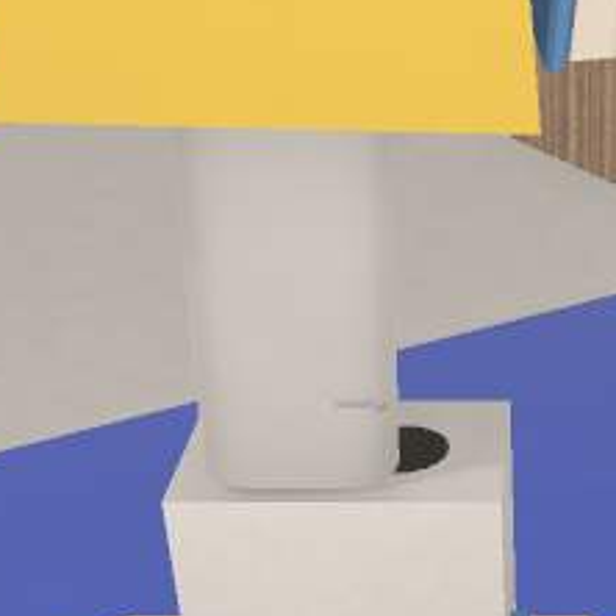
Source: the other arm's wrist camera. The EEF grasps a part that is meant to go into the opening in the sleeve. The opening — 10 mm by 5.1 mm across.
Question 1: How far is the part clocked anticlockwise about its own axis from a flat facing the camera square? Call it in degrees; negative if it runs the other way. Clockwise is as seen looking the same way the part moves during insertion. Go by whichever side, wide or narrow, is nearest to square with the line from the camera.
-6
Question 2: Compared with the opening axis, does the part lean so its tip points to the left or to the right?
Left
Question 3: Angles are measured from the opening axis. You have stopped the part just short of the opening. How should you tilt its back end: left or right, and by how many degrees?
Left, 3°
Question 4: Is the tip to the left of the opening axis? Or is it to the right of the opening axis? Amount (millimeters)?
2.1 mm left
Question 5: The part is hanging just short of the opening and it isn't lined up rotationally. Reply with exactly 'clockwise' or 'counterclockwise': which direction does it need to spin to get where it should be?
clockwise
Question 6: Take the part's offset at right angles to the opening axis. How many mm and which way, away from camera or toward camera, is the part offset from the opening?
2.4 mm toward the camera.
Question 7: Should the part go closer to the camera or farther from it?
Farther
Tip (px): (302, 468)
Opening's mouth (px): (345, 448)
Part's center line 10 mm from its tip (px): (290, 260)
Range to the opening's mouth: 8.0 cm
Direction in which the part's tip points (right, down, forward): [-0.04, 0.84, 0.54]
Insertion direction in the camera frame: [0.00, 0.83, 0.56]
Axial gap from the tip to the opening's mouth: 0.3 mm
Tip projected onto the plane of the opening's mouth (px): (302, 475)
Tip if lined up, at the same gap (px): (344, 442)
